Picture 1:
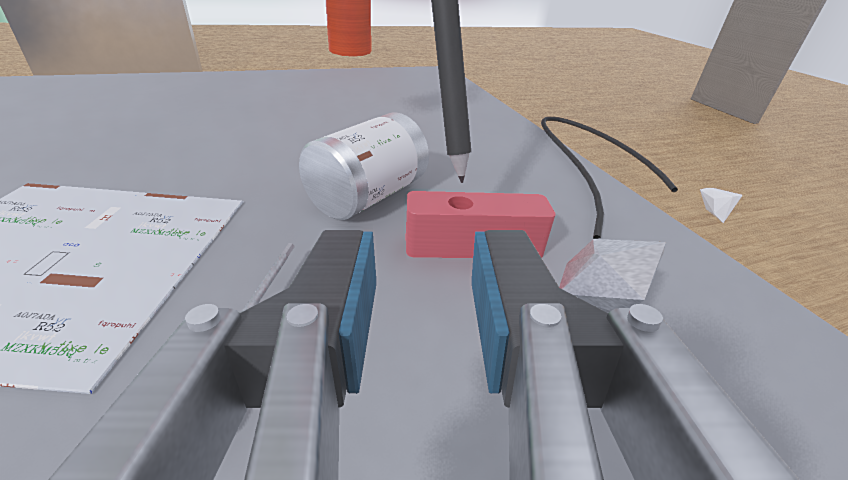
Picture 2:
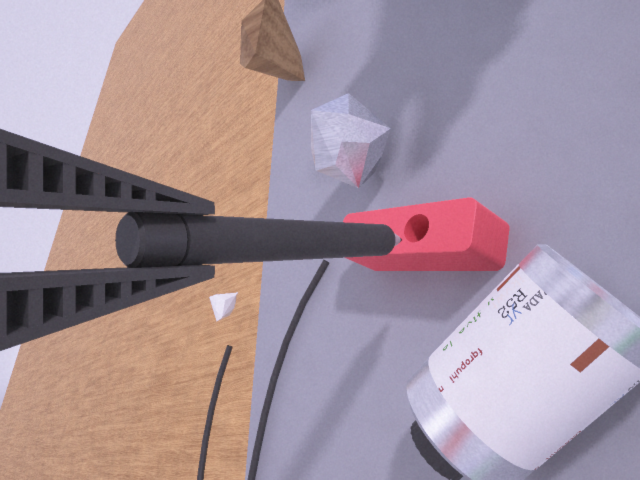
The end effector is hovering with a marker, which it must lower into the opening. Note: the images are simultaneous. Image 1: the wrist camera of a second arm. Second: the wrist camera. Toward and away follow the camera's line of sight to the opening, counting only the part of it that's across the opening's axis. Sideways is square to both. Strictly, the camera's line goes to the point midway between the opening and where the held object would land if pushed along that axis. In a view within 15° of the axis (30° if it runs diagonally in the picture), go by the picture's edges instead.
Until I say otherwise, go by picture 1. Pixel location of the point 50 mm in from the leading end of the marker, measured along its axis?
(453, 94)

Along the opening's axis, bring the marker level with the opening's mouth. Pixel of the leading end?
(460, 195)

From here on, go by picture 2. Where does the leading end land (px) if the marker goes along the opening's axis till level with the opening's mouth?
(411, 245)

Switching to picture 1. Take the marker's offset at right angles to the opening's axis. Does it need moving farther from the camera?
No.

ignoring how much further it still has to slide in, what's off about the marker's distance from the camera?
it's too far

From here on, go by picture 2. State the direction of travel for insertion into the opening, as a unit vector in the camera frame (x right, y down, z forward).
[0.73, 0.32, 0.61]

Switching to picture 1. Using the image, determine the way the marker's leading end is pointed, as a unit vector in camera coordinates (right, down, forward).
[0.12, 0.95, 0.30]

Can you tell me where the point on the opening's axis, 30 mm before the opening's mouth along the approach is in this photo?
(467, 155)

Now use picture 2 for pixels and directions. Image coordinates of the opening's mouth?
(416, 228)

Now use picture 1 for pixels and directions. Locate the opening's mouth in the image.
(460, 202)

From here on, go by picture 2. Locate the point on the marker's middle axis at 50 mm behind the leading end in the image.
(337, 239)

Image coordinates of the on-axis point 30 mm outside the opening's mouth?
(376, 205)

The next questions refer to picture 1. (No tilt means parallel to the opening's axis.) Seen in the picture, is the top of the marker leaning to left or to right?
left

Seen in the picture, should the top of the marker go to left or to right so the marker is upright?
right

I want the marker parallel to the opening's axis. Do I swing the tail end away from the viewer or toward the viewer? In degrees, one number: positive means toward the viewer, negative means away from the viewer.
17

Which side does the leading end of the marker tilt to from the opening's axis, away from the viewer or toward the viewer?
toward

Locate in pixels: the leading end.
(462, 182)

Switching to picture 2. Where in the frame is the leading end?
(401, 239)

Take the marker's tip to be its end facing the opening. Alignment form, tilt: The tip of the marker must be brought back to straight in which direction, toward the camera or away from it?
The tip must be brought back 17° toward the camera.
